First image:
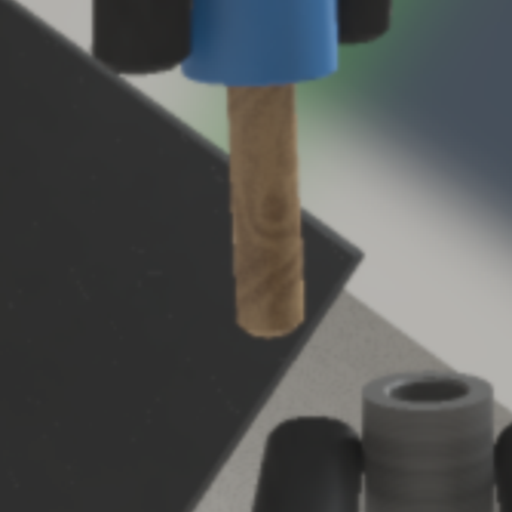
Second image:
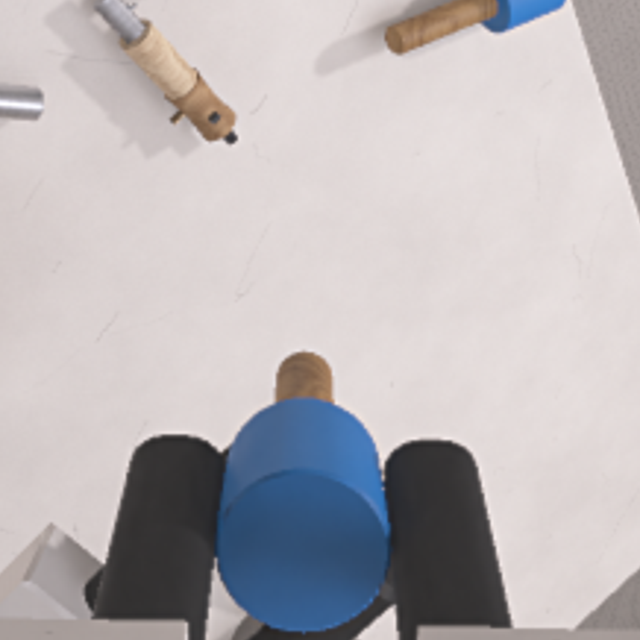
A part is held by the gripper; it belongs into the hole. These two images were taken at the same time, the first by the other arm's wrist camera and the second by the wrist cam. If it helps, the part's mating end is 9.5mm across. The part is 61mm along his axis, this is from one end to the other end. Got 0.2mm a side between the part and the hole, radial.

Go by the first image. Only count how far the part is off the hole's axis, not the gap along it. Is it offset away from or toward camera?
Away
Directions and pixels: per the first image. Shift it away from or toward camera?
Toward
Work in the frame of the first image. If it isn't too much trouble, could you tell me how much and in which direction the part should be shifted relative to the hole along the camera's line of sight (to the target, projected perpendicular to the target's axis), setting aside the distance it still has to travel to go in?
24 mm toward the camera
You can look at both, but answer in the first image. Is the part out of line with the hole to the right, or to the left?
left
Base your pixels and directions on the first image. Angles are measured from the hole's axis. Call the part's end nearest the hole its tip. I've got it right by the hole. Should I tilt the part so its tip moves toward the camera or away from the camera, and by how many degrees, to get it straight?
Tip toward the camera, 7°
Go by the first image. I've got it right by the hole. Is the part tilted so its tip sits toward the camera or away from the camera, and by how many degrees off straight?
Tip away from the camera, 7°
